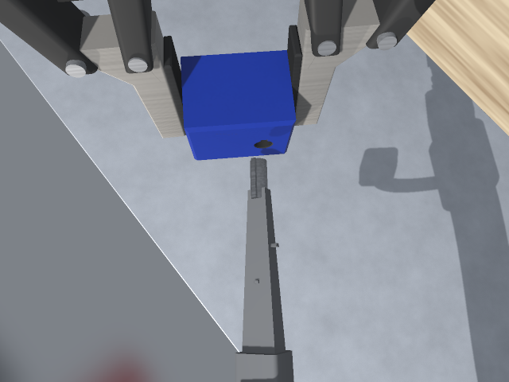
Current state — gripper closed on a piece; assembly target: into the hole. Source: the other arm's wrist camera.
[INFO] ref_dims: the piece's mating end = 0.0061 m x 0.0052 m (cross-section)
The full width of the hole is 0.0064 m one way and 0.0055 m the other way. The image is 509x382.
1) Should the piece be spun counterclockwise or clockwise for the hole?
Clockwise
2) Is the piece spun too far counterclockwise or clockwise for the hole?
Counterclockwise
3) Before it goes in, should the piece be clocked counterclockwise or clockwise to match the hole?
clockwise
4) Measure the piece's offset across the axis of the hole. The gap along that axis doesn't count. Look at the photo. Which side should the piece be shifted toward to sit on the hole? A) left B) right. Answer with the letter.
B
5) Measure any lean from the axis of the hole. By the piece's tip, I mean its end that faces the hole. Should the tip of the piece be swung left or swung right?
It should be swung left.
